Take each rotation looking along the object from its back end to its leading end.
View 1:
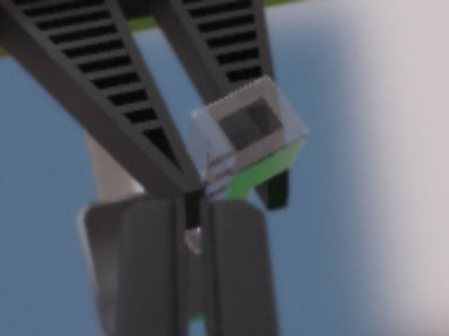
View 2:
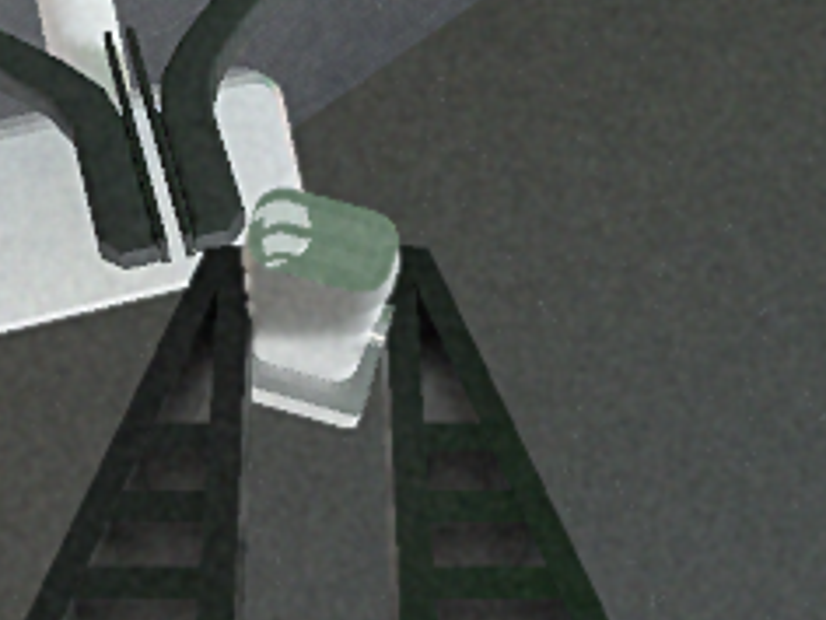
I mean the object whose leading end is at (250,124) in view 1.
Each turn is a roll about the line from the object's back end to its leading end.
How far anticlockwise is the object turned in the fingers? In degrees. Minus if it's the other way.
-16
